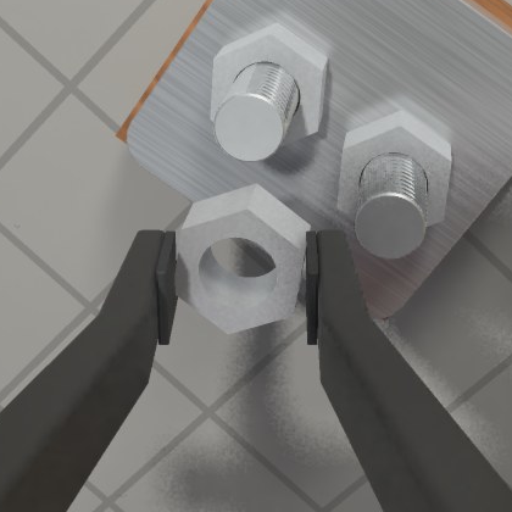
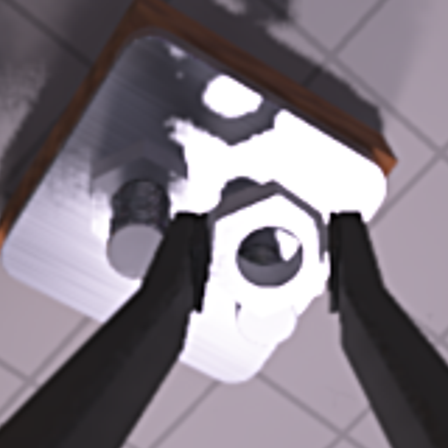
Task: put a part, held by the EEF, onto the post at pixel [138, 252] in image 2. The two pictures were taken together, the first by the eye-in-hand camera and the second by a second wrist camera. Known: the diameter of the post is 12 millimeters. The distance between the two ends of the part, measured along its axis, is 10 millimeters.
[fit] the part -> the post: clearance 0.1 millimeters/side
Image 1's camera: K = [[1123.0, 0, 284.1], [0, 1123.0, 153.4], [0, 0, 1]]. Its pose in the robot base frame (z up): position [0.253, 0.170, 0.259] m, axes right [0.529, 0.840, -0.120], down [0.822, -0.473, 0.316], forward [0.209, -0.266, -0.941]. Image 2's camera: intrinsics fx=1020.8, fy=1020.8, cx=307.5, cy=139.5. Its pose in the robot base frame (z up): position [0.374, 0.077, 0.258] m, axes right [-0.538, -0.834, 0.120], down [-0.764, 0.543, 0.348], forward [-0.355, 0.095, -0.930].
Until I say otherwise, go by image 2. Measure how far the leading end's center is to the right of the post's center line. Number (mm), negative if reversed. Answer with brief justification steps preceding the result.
Leading end at (265, 234), post at (138, 252)
Gap along the axis ≈ 2.4 mm
Pushed straight on, it lands at (264, 228)
Its miss has a component of 127.4 px to the right
Scale that way ≈ 5.56 px/mm
Offset = 127.4 / 5.56 = 22.9 mm
Answer: +22.9
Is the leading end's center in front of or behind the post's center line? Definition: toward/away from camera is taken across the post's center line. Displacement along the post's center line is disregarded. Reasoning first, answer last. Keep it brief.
Image 2: leading end at (265, 234), post at (138, 252)
Image 1: leading end at (247, 244), post at (389, 226)
Let g be the gap along the axis, d the offset away from image 2's camera, and s the offset to the right in image 2
s ≈ 22.9 mm
In image 2 it looks -4.5 mm out along the axis: 0.45 g + 0.89 d - 0.12 s = -4.5
In image 1 it looks 4.8 mm out along the axis: 0.38 g - 0.92 d + 0.05 s = 4.8
Solving: g = 2.2 mm, d = -3.1 mm
Answer: In front
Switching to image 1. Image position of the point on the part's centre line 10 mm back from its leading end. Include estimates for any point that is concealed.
(237, 272)
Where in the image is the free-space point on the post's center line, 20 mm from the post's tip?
(385, 279)
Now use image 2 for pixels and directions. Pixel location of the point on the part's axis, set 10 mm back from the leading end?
(269, 256)
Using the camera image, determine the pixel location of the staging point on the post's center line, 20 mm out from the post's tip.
(133, 308)
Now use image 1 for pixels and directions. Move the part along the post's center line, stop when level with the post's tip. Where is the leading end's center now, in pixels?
(249, 238)
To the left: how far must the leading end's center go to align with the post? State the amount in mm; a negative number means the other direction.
-21.8
